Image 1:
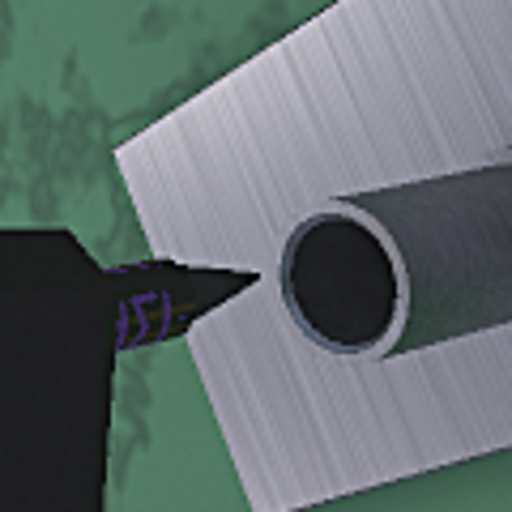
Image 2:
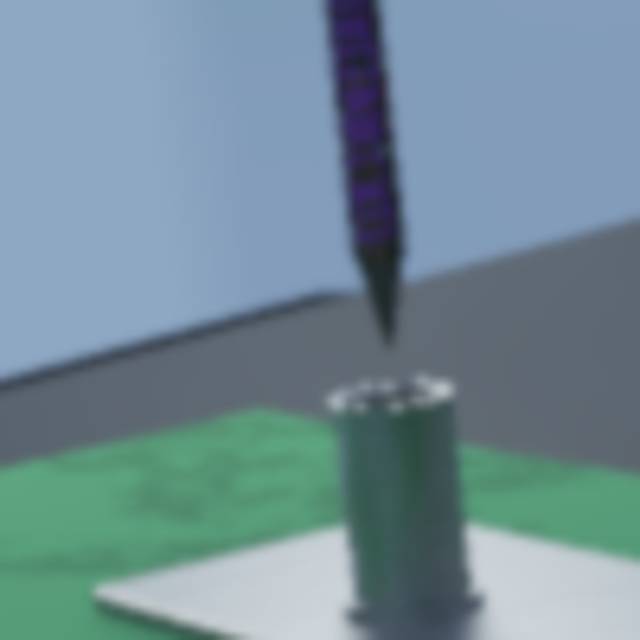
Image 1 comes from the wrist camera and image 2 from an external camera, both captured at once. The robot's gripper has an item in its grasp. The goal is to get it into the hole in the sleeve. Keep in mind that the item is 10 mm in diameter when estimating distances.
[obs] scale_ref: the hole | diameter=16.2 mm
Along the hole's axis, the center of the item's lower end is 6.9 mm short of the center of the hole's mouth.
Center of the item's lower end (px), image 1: (257, 276)
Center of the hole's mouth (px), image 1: (336, 283)
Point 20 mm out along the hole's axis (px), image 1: (223, 311)
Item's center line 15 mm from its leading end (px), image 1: (172, 296)
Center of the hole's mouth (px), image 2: (391, 395)
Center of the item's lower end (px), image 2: (389, 349)
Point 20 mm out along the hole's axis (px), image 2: (378, 281)
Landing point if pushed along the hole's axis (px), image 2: (394, 387)
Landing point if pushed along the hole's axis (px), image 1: (294, 267)

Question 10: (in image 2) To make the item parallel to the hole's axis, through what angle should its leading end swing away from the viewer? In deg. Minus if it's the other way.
0

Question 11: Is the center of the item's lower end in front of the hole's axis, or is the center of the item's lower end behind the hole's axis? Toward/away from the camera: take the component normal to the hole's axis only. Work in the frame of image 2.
Behind

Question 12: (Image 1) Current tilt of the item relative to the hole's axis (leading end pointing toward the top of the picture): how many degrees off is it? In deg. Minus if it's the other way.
0
